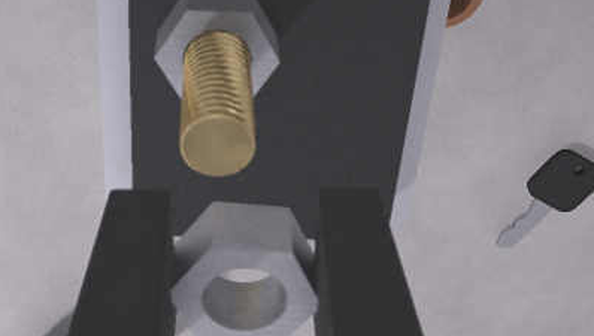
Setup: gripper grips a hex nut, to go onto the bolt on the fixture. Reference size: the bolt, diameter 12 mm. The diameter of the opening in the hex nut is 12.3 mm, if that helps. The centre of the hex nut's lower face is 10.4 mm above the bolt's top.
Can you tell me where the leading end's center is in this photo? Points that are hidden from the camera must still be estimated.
x=244, y=252
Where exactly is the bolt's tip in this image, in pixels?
x=217, y=147
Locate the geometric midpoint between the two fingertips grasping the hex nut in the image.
x=244, y=249
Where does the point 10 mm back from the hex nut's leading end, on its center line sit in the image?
x=244, y=299
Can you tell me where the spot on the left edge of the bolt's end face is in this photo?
x=180, y=148
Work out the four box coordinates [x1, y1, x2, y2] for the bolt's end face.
[180, 116, 255, 177]
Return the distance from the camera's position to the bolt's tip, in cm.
14.2 cm
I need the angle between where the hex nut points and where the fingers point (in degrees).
0 deg
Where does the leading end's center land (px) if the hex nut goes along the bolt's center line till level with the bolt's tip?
x=242, y=209
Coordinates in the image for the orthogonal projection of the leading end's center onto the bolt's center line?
x=217, y=189
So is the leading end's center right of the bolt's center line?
yes
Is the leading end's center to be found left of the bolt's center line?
no
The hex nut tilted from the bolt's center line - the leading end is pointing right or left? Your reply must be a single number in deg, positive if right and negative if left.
1
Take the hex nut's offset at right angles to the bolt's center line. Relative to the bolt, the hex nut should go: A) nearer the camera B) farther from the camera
A
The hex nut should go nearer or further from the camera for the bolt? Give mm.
Nearer, 12.3 mm.
